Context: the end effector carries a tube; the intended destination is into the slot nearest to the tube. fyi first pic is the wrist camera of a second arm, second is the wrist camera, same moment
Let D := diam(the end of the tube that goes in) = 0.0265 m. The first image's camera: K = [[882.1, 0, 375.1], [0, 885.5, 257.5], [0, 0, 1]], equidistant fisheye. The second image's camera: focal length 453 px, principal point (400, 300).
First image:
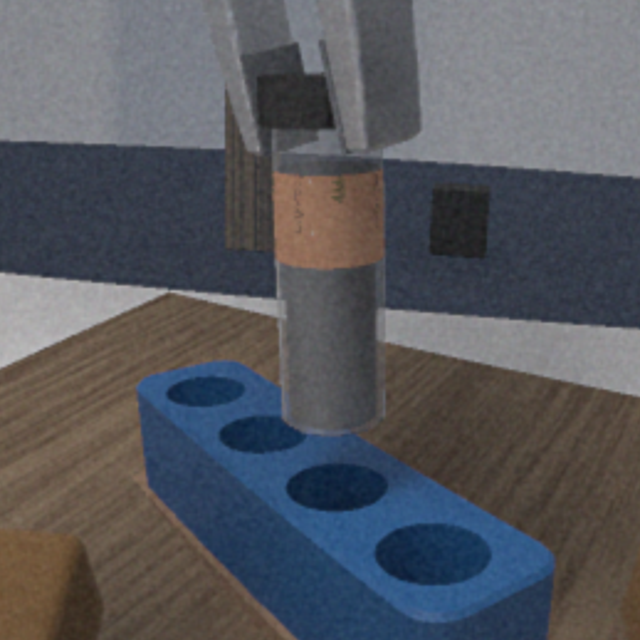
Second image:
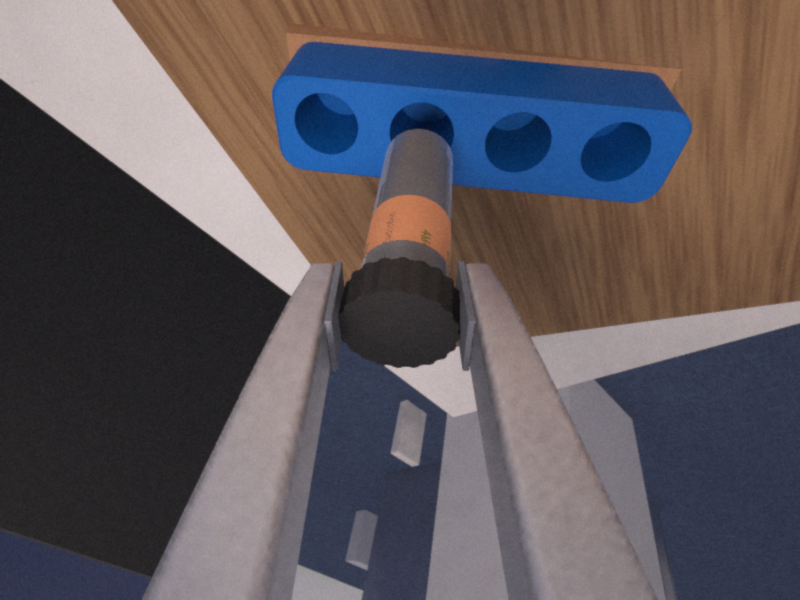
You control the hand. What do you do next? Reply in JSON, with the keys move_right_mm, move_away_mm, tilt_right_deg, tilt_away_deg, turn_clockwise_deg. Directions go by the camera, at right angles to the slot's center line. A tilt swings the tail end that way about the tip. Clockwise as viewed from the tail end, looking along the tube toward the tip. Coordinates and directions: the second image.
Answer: {"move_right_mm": -0.4, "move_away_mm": 0.1, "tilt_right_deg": 0, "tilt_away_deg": 0, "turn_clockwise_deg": 0}
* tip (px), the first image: (333, 417)
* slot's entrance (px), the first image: (336, 486)
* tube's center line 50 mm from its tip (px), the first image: (329, 226)
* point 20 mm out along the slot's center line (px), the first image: (334, 418)
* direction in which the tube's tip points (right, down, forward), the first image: [0.01, 0.97, 0.23]
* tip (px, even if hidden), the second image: (419, 159)
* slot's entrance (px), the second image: (421, 134)
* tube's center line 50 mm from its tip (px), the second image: (408, 242)
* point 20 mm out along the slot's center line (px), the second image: (418, 159)
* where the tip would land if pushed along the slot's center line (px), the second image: (422, 134)
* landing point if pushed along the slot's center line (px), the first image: (335, 485)
